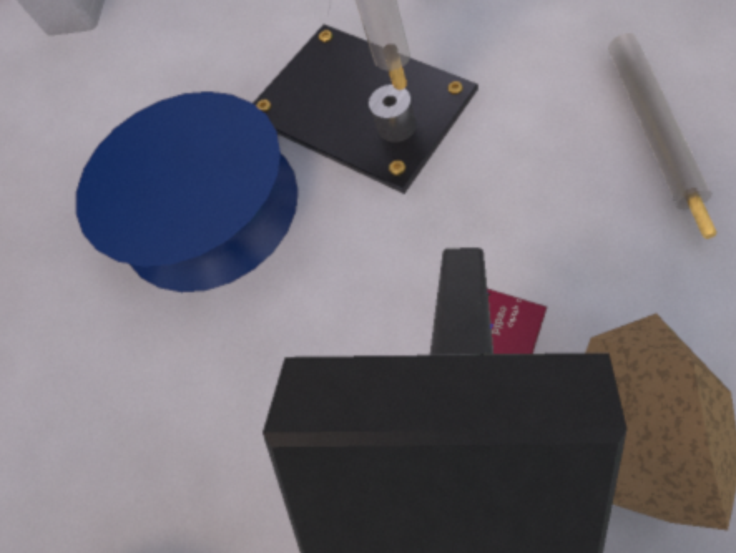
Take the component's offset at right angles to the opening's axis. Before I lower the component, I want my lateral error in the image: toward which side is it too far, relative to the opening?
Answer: The right.
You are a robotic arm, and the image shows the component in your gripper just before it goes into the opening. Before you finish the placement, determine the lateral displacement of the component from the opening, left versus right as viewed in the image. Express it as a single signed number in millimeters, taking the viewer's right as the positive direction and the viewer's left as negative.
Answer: +4 mm
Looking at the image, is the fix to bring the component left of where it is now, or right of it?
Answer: The fix is to bring it left.
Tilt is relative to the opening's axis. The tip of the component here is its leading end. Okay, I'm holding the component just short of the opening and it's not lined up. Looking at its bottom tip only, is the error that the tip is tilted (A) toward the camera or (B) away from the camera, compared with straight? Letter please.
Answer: A
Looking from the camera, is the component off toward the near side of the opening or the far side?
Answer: Near side
